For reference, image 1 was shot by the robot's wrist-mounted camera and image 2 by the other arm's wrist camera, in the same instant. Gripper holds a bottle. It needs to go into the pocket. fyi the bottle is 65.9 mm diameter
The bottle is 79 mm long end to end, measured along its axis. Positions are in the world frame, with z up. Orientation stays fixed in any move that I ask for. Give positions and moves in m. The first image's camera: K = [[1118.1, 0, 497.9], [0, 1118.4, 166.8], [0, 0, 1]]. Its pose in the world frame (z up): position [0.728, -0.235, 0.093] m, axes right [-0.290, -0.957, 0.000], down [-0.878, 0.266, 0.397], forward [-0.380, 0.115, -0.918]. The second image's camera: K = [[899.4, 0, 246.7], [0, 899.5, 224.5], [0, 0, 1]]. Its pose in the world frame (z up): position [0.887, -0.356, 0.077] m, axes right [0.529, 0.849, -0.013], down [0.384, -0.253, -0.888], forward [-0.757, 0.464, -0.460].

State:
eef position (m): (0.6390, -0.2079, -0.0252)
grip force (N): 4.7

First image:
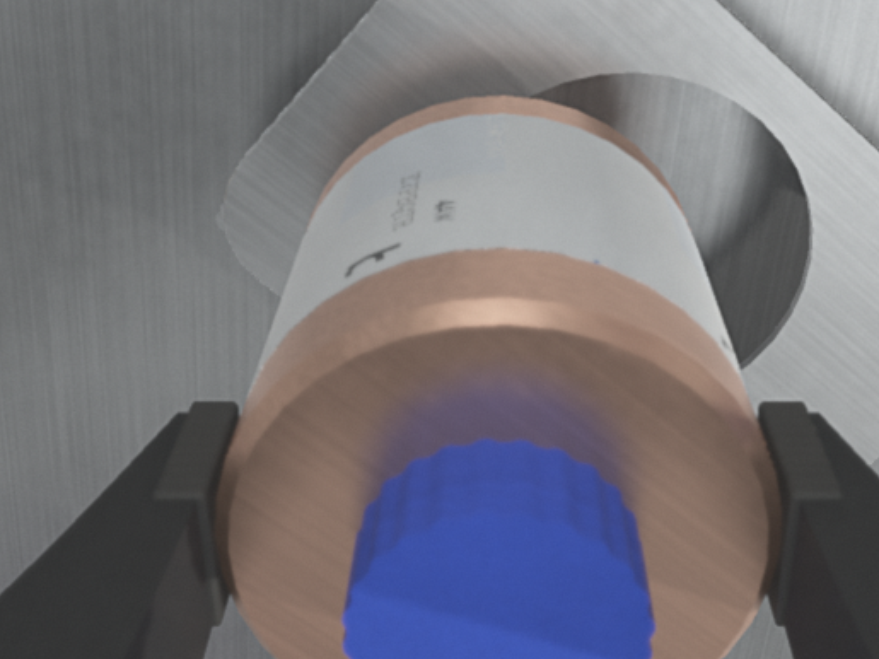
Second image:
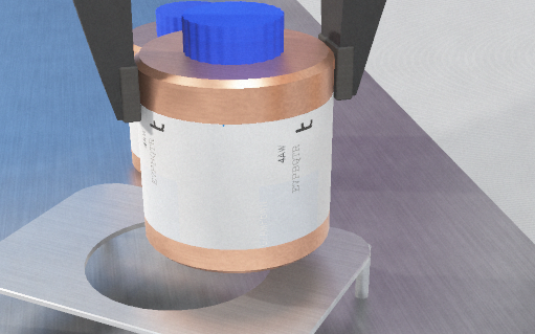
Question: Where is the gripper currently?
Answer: (0.6390, -0.2079, -0.0252)

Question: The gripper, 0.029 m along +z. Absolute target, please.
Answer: (0.6390, -0.2079, 0.0038)
